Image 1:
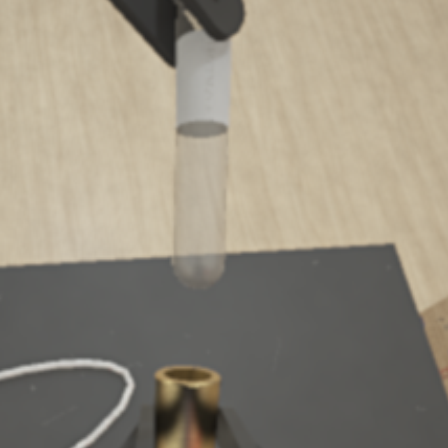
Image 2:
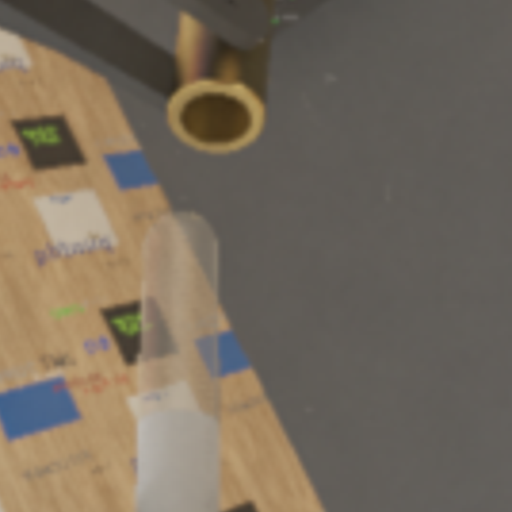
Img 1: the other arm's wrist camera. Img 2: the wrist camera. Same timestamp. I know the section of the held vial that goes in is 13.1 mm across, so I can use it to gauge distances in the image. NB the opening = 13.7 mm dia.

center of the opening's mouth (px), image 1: (187, 374)
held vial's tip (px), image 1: (197, 288)
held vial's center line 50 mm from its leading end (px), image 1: (203, 81)
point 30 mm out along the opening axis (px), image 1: (193, 265)
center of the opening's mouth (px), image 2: (215, 119)
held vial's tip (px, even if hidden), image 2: (180, 219)
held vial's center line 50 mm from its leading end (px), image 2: (177, 490)
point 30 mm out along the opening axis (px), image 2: (200, 253)
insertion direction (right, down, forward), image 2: [0.13, -0.92, 0.37]
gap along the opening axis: 24.5 mm
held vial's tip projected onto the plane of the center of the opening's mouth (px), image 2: (194, 111)
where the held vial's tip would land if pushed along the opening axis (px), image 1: (192, 379)
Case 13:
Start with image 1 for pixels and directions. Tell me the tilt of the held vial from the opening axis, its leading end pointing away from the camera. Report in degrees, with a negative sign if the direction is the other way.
-6
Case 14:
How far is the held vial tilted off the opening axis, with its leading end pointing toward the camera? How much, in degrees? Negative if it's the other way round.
6
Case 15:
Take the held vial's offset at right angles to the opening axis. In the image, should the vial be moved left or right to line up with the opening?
Left
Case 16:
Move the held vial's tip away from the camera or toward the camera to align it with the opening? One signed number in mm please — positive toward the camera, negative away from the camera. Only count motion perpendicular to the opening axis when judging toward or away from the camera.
-4.2
